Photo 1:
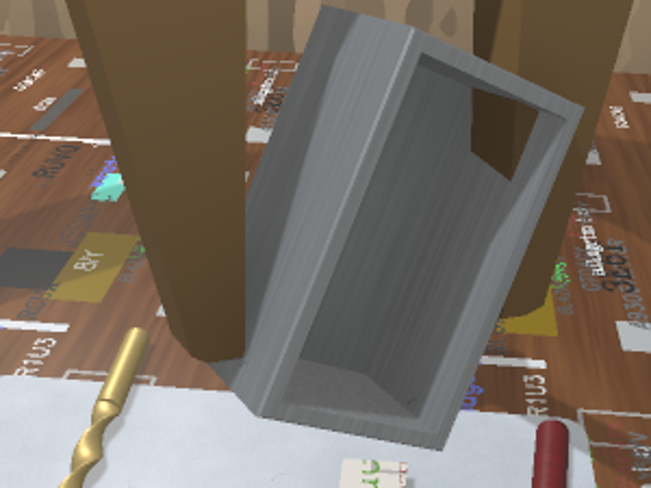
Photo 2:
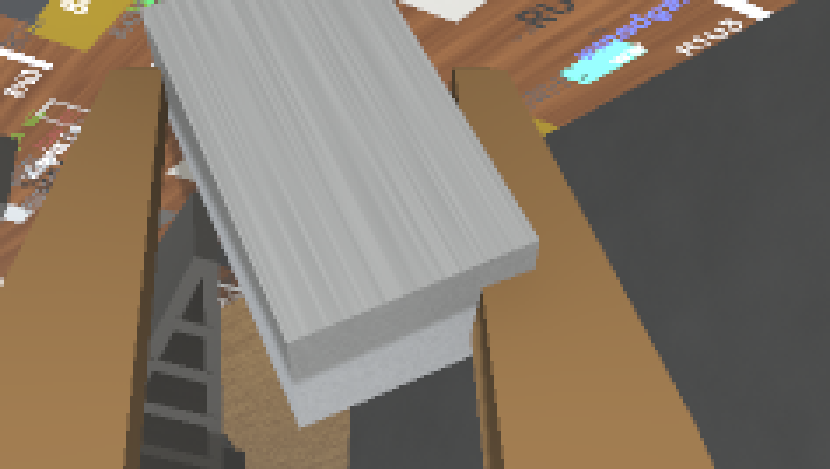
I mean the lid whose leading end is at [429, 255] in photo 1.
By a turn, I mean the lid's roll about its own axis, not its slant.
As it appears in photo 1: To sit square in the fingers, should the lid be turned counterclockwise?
Yes
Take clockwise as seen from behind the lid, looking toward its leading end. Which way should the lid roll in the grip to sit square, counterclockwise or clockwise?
Clockwise
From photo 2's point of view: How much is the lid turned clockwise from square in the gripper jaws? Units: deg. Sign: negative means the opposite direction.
-22
